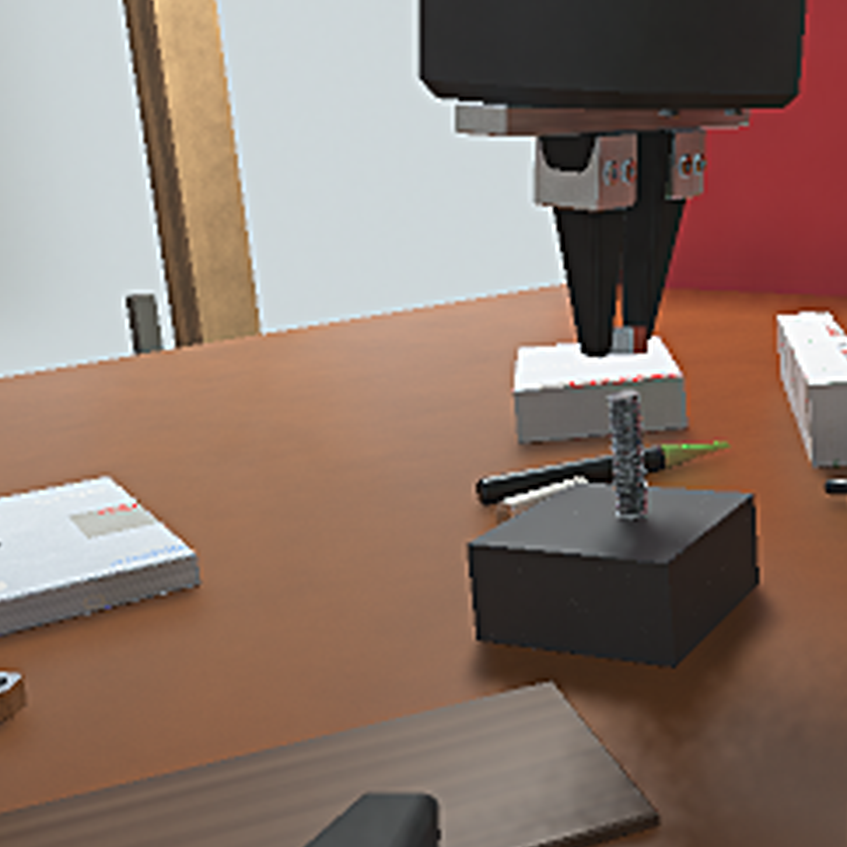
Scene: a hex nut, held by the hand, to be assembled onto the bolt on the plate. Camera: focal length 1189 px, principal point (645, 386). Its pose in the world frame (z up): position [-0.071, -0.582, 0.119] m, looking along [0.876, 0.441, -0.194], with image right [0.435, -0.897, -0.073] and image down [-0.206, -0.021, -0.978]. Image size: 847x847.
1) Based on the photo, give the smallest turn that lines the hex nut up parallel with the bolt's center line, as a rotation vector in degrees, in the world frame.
[3, -10, 0]
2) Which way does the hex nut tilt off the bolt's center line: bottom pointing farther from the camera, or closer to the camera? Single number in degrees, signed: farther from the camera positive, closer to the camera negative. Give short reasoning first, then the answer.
If it were straight, the hex nut would be seen about 80° from end-on
It's seen about 91° from end-on
Its rear end leans 91 - 80 = 11° farther from the camera, so its bottom points closer to the camera
=> -11
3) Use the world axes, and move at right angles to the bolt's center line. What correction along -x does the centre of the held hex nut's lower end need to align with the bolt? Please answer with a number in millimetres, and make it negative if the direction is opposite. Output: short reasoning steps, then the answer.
Move right ≈ 0.5 mm, along [0.47, -0.88, 0.00]
Move farther from the camera ≈ -17.2 mm, along [0.88, 0.47, 0.00]
x: 0.5 × 0.47 + -17.2 × 0.88 = -14.9 mm
=> 14.9
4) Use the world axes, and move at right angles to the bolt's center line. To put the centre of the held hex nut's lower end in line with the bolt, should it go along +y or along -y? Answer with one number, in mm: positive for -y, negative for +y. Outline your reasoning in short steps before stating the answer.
Move right ≈ 0.5 mm, along [0.47, -0.88, 0.00]
Move farther from the camera ≈ -17.2 mm, along [0.88, 0.47, 0.00]
y: 0.5 × -0.88 + -17.2 × 0.47 = -8.5 mm
=> 8.5
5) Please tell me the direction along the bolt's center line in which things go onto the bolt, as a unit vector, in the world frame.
[0.00, 0.00, -1.00]
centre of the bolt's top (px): (623, 393)
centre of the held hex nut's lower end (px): (618, 355)
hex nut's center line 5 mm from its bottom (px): (617, 335)
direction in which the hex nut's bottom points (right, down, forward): [0.05, 1.00, 0.02]
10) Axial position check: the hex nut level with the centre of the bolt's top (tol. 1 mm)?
no
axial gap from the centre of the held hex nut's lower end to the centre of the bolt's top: 6.5 mm
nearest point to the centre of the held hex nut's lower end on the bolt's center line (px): (621, 367)
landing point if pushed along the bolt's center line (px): (620, 380)
